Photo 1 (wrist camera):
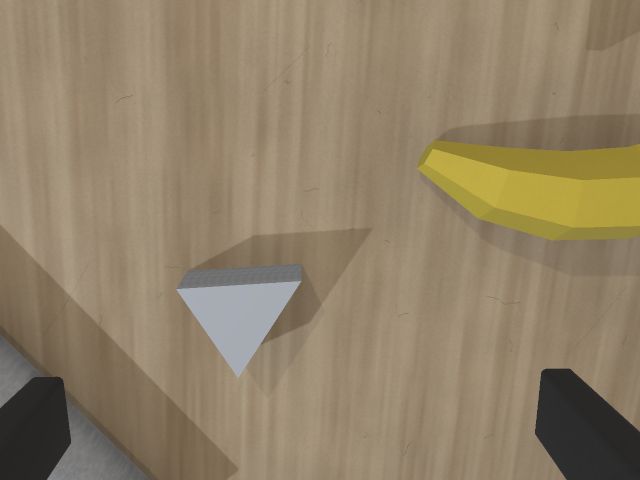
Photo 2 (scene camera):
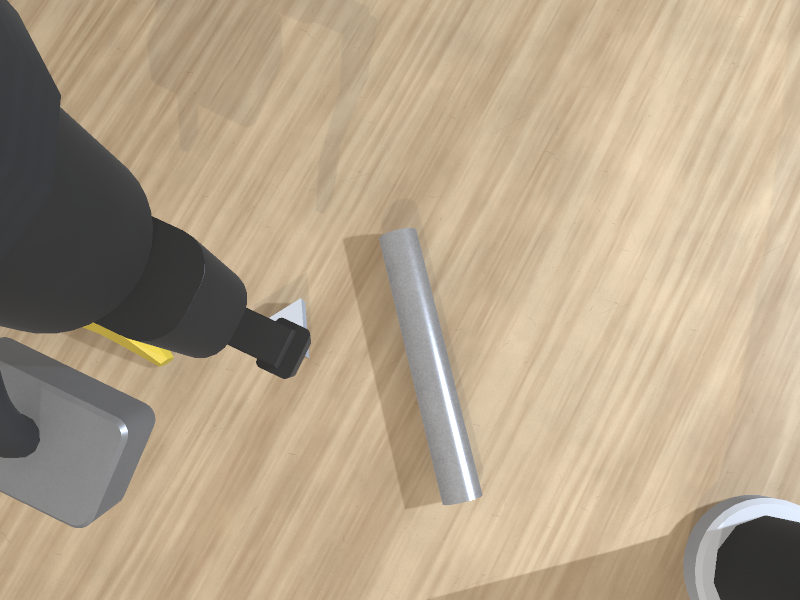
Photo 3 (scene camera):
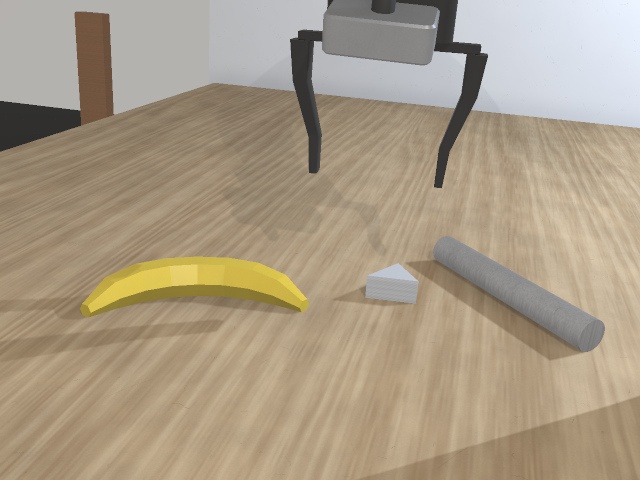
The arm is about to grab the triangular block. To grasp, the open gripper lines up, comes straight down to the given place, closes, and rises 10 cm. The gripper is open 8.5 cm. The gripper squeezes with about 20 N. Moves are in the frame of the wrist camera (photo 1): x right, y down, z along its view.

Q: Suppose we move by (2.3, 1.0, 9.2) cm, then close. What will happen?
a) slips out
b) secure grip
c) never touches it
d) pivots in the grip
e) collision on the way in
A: e

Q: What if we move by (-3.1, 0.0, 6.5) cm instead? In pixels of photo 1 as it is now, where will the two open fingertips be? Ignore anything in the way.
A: (58, 345) and (349, 340)

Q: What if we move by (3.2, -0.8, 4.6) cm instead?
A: (269, 326) and (593, 322)
